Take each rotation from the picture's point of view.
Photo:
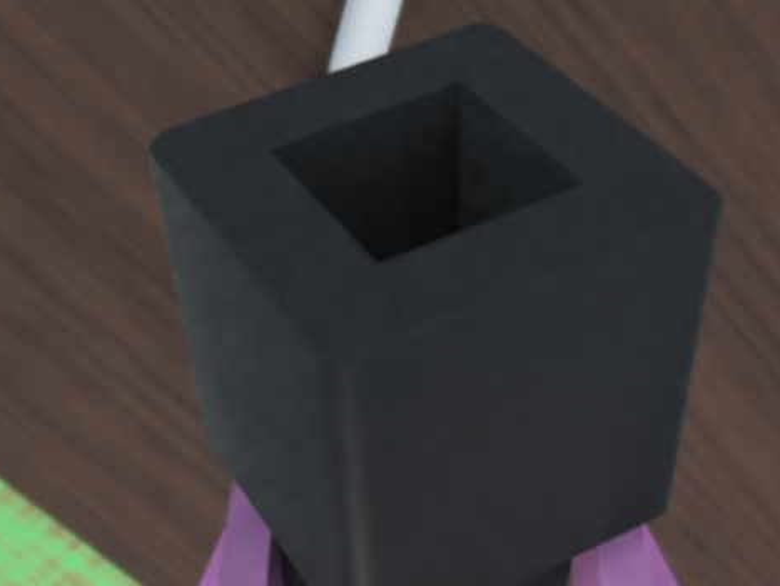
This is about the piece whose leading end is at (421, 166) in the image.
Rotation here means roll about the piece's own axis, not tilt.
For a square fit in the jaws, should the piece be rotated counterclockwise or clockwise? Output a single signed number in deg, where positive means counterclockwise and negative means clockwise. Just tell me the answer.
-29
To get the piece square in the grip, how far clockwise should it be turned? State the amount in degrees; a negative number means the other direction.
29
